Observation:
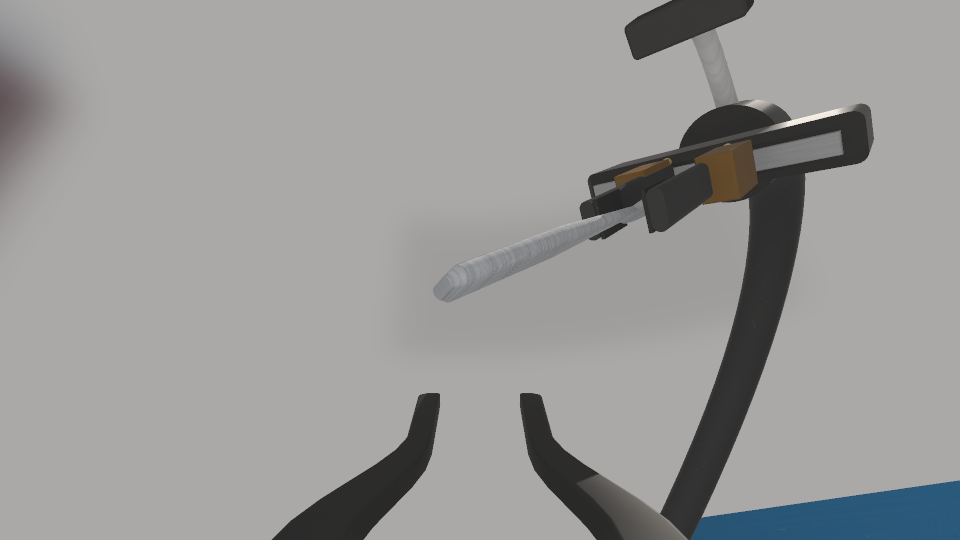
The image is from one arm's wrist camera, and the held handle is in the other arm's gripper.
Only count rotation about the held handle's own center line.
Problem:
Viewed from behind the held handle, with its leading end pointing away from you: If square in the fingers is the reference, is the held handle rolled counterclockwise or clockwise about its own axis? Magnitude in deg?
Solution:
clockwise, 28°

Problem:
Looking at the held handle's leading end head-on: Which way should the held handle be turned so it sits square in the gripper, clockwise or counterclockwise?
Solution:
clockwise

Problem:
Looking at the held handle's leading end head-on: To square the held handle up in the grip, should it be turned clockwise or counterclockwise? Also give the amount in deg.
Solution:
clockwise, 28°

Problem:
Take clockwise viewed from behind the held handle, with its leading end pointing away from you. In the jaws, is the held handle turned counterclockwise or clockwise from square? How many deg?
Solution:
clockwise, 28°

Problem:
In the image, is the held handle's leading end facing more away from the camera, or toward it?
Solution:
toward
